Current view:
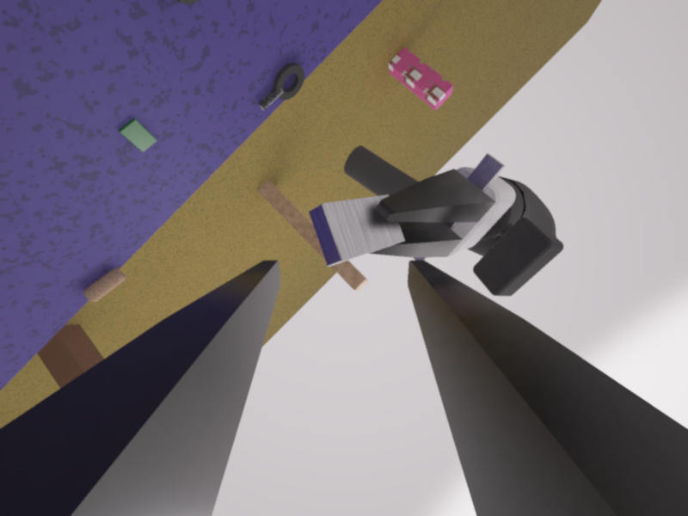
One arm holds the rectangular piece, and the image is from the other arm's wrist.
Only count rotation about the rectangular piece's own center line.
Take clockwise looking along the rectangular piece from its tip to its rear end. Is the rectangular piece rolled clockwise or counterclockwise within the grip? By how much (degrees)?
30° clockwise

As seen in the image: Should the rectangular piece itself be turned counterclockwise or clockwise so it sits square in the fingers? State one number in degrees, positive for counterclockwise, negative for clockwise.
30

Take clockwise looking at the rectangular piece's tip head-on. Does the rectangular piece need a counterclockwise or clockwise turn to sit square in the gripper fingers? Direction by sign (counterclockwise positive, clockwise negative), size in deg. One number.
30

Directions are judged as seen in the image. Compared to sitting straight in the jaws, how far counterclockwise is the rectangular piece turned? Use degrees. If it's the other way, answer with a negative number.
-30
